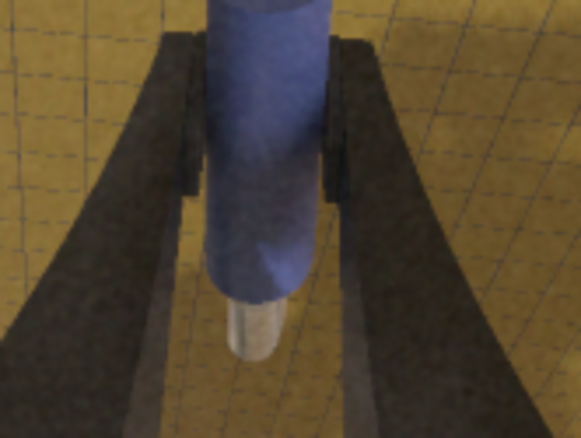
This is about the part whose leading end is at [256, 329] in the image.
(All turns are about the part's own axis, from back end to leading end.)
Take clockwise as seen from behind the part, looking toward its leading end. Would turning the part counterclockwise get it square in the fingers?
yes
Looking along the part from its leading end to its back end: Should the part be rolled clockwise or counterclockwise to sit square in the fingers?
clockwise
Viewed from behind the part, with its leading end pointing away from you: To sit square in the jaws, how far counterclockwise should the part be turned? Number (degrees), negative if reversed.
16
